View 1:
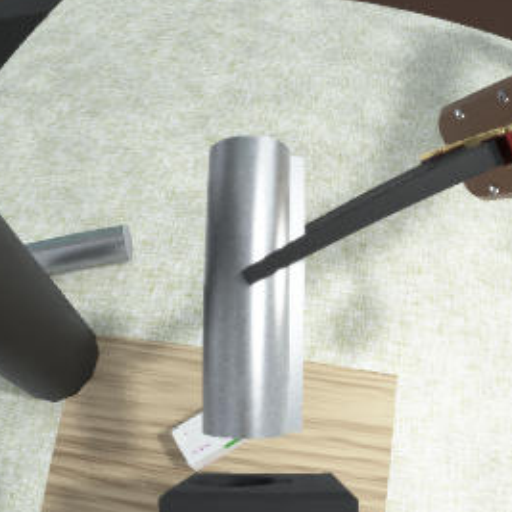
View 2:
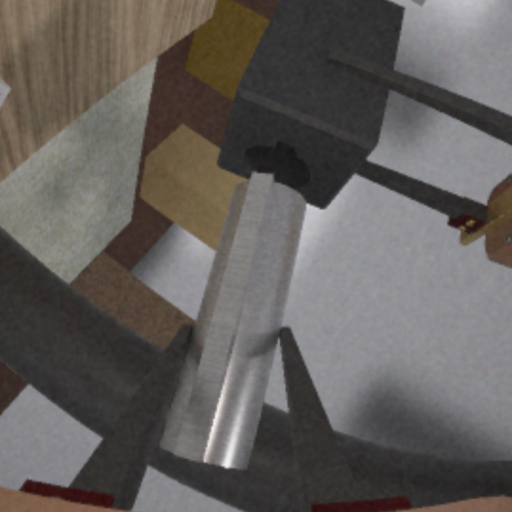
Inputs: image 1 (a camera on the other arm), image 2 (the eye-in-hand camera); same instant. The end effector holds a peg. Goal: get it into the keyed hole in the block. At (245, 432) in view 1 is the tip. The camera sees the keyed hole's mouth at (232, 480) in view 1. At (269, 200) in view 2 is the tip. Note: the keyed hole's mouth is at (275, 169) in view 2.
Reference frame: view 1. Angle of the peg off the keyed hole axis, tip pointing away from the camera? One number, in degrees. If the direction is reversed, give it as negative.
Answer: 6.0
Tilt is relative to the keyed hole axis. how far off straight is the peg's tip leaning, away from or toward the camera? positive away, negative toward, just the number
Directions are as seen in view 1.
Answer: +6.0°
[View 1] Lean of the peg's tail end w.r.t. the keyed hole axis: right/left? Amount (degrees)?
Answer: Right, 0.1°
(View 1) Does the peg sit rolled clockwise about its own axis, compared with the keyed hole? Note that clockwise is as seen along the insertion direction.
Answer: No
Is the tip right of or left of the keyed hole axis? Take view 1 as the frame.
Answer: Right
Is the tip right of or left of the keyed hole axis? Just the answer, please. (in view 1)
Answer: Right
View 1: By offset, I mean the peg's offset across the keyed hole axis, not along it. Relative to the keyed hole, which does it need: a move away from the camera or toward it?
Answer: away
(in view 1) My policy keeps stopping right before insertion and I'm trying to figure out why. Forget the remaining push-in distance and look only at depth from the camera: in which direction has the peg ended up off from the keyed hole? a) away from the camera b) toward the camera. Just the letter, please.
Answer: b
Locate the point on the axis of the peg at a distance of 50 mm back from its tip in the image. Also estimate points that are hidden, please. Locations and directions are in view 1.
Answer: (246, 294)
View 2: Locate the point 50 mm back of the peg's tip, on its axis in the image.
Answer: (241, 313)
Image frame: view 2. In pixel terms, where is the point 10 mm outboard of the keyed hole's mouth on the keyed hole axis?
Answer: (268, 188)
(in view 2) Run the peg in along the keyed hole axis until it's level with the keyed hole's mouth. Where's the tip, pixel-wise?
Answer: (282, 166)
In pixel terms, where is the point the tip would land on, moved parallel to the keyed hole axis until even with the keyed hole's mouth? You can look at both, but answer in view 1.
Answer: (245, 481)
